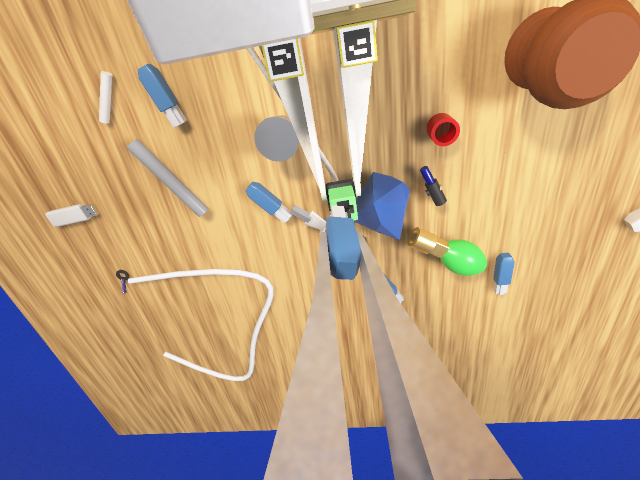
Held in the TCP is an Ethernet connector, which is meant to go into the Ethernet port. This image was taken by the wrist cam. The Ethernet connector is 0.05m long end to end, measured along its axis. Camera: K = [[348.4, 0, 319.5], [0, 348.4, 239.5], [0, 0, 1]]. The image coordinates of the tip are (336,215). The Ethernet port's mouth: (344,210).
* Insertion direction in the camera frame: [-0.02, -0.51, 0.86]
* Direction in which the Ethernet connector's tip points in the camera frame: [-0.05, -0.54, 0.84]
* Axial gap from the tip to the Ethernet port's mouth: 4.5 mm
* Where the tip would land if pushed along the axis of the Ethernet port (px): (335,211)
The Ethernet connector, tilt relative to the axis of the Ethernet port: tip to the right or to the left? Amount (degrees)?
Left, 1°
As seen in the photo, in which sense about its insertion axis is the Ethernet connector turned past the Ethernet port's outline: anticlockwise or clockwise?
clockwise
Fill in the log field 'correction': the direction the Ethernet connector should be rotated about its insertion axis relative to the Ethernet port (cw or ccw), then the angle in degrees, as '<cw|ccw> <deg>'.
ccw 16
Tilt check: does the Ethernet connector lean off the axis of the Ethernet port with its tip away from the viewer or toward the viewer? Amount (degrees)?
Toward, 2°
